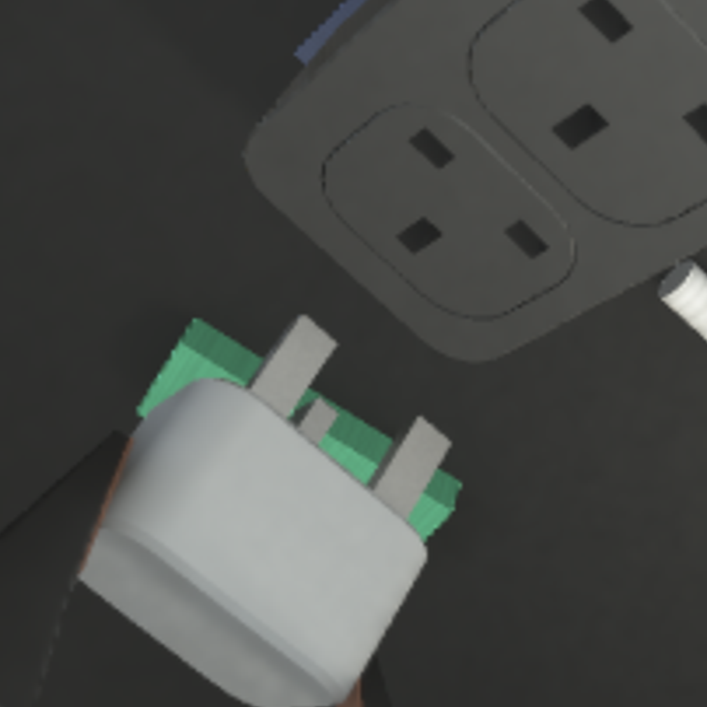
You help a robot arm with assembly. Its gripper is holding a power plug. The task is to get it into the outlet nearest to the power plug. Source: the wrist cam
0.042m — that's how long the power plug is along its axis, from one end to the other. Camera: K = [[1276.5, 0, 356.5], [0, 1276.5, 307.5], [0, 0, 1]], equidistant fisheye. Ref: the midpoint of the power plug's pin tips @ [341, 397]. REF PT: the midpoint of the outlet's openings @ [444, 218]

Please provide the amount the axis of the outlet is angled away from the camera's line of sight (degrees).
46 degrees
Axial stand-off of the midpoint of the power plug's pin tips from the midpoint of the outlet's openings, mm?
43 mm
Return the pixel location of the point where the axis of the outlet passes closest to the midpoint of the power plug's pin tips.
[336, 398]
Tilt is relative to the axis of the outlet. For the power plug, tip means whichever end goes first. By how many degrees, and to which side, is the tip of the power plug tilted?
2° to the right
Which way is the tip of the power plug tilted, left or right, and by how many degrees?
Right, 2 degrees
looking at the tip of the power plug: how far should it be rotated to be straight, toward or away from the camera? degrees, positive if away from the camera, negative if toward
+5°
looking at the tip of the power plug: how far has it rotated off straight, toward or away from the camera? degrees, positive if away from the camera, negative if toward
-5°
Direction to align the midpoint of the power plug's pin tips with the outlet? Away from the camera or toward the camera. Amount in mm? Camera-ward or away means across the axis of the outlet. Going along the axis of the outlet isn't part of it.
away, 1 mm
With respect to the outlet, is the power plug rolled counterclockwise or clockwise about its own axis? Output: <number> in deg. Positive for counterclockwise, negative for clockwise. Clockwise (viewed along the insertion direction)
1
